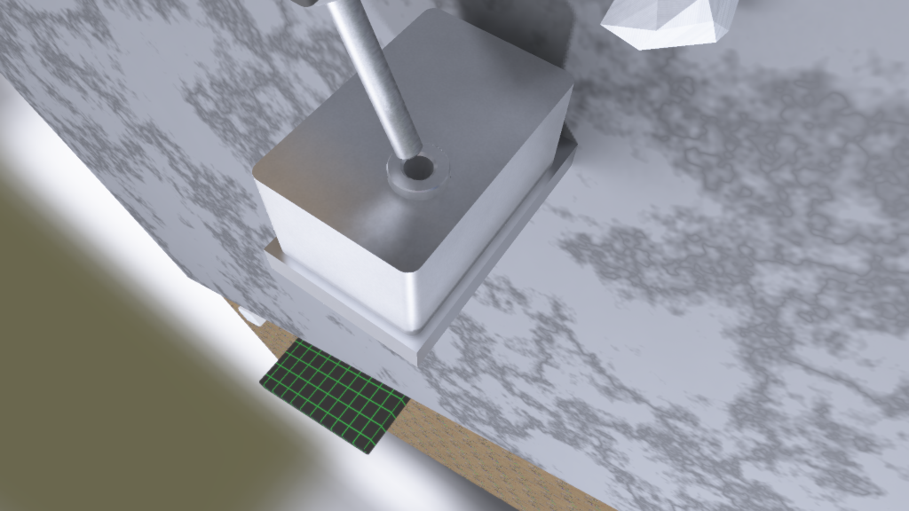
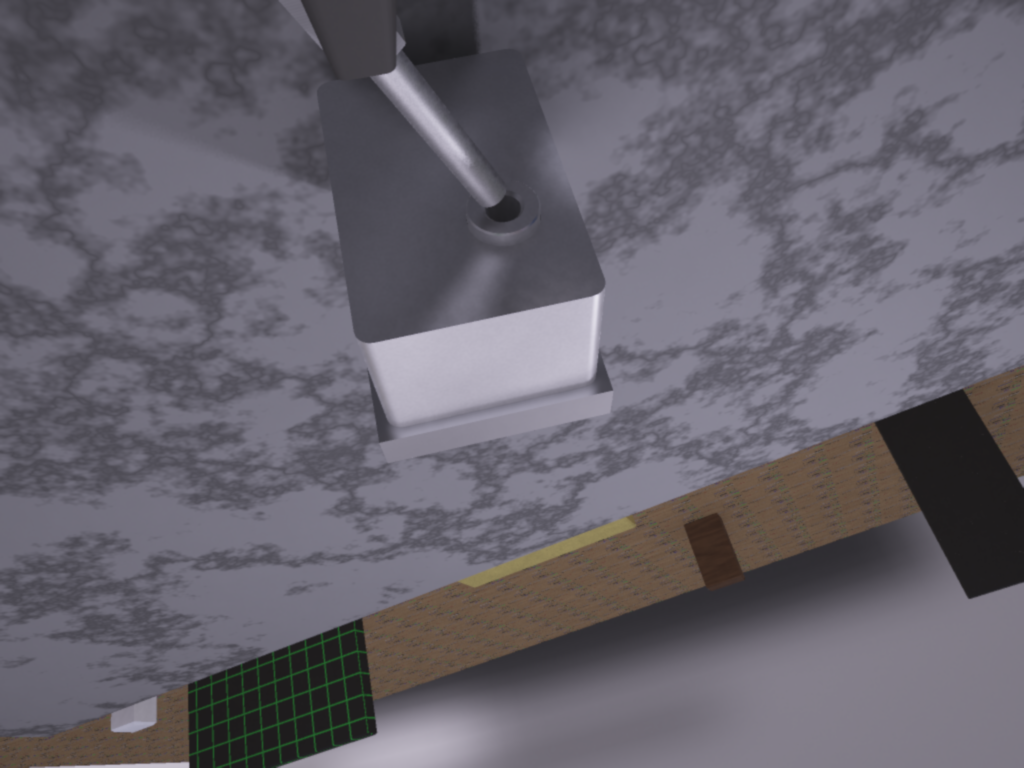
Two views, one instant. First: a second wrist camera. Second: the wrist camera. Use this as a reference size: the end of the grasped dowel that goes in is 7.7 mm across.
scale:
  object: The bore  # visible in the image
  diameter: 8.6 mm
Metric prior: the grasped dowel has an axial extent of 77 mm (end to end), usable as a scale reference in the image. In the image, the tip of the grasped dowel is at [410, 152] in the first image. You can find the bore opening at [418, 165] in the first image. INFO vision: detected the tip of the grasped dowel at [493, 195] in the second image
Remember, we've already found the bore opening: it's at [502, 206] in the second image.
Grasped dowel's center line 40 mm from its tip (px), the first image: [349, 15]
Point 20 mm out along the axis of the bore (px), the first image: [417, 115]
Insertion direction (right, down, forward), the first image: [-0.03, 0.51, 0.86]
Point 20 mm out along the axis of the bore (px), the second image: [498, 140]
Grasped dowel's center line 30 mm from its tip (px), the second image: [423, 109]
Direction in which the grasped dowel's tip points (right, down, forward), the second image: [0.45, 0.38, 0.81]
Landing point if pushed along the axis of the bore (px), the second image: [494, 209]
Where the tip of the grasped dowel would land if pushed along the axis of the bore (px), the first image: [411, 163]
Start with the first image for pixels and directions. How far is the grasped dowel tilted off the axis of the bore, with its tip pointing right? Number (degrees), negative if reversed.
19
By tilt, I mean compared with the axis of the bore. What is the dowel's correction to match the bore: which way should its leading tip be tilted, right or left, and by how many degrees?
Left, 19 degrees
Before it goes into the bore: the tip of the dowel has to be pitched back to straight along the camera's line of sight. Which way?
Away from the lens
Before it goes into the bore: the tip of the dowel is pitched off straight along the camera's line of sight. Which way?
Toward the lens
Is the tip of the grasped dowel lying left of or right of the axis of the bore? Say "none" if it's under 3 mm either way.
none
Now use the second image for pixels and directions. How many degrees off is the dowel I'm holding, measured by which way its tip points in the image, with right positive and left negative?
25°
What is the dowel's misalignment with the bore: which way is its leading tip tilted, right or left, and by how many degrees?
Right, 25 degrees
